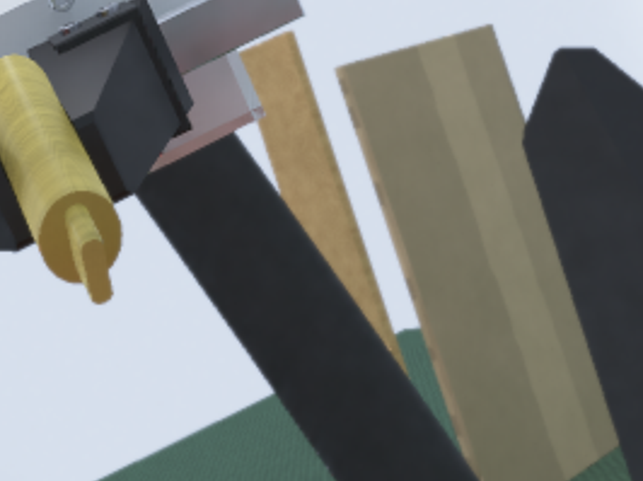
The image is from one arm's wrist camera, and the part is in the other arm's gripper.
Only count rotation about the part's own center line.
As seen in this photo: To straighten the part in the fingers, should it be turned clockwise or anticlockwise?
anticlockwise
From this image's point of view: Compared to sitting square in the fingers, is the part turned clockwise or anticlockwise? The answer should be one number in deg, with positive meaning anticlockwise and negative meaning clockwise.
-11
